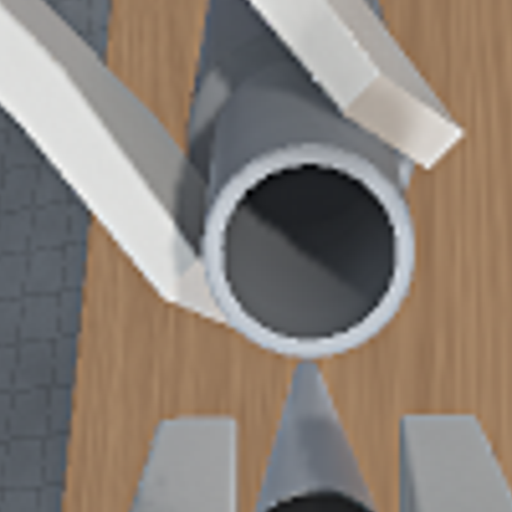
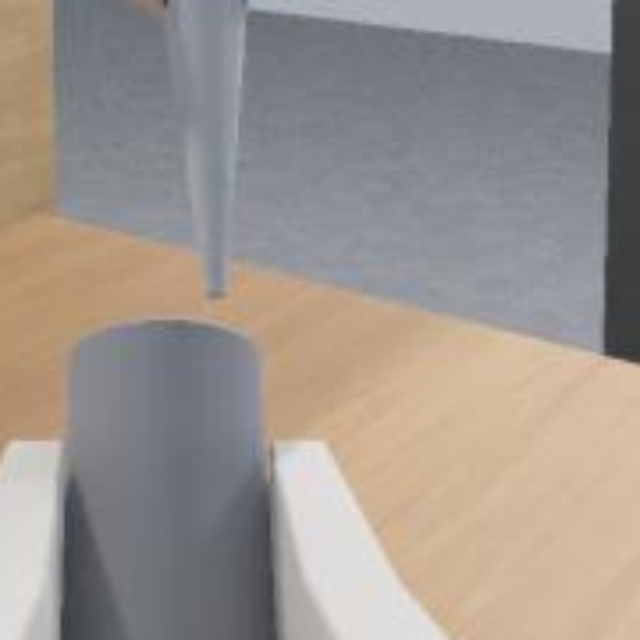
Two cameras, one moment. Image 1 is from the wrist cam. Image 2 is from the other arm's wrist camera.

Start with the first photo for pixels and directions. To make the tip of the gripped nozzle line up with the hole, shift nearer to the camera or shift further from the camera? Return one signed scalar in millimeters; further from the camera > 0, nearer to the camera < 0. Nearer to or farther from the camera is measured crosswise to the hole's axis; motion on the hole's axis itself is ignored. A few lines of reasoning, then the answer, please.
The first photo: tip at (306, 371), hole at (309, 252)
The second photo: tip at (215, 295), hole at (164, 356)
Let g be the gap along the axis, d the offset away from the first photo's camera, and s the offset to the right in the first photo
s ≈ -0.8 mm
In the first photo it looks 9.7 mm out along the axis: 0.28 g + 0.96 d + 0.01 s = 9.7
In the second photo it looks 6.2 mm out along the axis: 0.92 g - 0.29 d - 0.25 s = 6.2
Solving: g = 8.9 mm, d = 7.5 mm
Answer: -7.5

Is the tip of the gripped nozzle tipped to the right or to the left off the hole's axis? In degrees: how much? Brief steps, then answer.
Tip at (306, 371)
20 mm back along its center line: (312, 464)
If it were straight, that would be at (312, 464)
The difference has a component of 0.0 px to the left
At about 13.29 px/mm, that's 0.0 / 13.29 = 0.0 mm
Its rear end leans asin(0.0 / 20) = 0° that way
Answer: 0 deg

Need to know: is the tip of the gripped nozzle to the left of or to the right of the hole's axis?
left

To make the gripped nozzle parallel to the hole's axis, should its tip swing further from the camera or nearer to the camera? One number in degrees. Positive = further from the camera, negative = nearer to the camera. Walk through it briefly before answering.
Tip at (306, 371)
20 mm back along its center line: (312, 464)
If it were straight, that would be at (312, 464)
The difference has a component of 0.0 px nearer to the camera
At about 13.26 px/mm, that's 0.0 / 13.26 = 0.0 mm
Its rear end leans asin(0.0 / 20) = 0° that way
Answer: 0
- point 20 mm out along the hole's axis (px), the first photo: (314, 325)
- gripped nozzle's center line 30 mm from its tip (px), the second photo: (206, 59)
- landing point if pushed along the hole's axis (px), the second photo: (218, 376)
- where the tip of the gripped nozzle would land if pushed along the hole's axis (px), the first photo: (305, 336)
